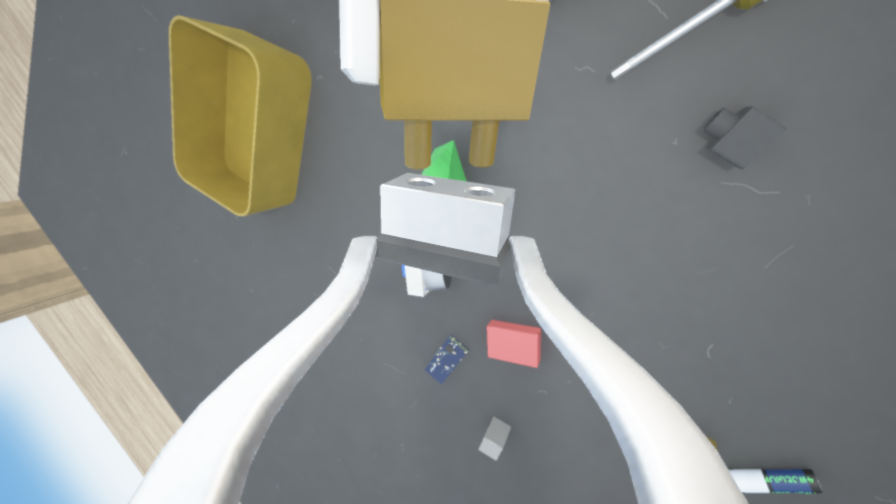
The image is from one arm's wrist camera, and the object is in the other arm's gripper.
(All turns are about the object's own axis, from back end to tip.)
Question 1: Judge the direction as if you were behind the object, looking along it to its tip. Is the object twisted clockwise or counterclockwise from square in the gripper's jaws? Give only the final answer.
clockwise
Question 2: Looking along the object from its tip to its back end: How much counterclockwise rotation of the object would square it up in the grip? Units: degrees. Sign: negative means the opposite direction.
-22
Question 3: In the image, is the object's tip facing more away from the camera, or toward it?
away
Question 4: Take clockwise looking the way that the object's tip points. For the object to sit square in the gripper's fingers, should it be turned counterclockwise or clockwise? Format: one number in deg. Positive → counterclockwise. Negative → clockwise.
22
